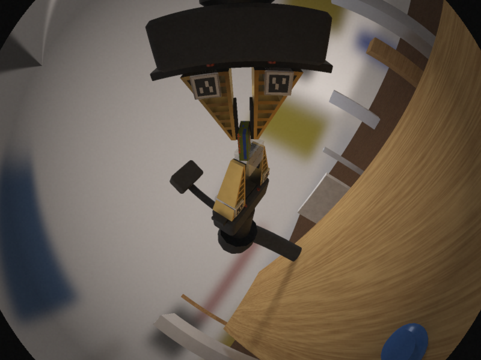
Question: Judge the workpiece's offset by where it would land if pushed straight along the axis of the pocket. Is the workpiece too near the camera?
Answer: Yes
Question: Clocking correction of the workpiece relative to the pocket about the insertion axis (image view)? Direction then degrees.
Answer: CW 26 deg
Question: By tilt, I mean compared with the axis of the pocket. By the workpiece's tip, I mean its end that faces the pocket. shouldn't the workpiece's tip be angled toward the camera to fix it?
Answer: no
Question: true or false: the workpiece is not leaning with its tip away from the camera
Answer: true
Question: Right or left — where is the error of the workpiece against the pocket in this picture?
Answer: Left
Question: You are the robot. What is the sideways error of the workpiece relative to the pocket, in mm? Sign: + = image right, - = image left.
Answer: -4.3 mm
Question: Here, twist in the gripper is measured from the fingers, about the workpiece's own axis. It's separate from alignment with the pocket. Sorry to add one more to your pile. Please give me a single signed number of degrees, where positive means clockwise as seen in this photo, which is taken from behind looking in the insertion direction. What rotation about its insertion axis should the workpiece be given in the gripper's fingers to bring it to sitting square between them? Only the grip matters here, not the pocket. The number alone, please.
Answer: -7
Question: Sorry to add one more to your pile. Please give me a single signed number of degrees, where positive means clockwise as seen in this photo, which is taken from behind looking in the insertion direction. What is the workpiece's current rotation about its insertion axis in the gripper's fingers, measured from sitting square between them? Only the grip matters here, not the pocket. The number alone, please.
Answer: 7
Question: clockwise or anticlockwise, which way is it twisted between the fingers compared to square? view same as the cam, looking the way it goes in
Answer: clockwise
